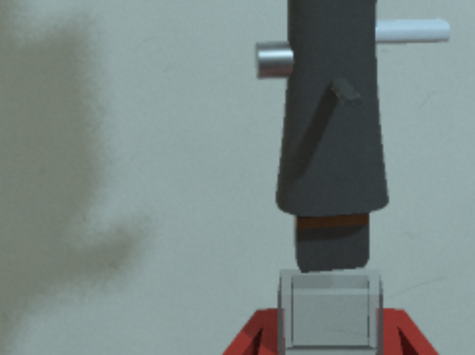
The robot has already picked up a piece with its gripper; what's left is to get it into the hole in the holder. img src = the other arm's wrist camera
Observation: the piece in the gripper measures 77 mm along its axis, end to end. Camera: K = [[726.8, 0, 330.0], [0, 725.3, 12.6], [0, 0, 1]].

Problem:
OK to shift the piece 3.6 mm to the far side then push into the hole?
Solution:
No. Turn the piece 10 degrees clockwise, as seen from its back end. Then make that move, and slide it straight in.

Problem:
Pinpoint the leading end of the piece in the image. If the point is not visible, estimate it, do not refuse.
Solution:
[331, 266]

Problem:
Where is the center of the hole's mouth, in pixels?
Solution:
[330, 281]

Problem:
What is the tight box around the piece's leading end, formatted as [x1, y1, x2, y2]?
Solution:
[299, 260, 364, 273]

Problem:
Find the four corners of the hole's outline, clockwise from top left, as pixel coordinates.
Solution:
[292, 274], [368, 274], [369, 288], [291, 288]

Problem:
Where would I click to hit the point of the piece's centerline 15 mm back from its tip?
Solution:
[331, 107]

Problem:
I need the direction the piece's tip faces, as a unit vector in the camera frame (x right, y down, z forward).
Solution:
[0.00, 0.99, 0.13]

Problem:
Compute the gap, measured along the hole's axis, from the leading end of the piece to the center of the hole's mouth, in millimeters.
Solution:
3.3

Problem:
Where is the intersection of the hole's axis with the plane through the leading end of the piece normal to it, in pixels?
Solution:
[330, 248]

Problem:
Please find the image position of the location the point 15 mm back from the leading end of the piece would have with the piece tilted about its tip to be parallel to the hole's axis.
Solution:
[331, 107]

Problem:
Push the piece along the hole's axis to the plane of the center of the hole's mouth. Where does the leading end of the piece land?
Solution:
[331, 300]
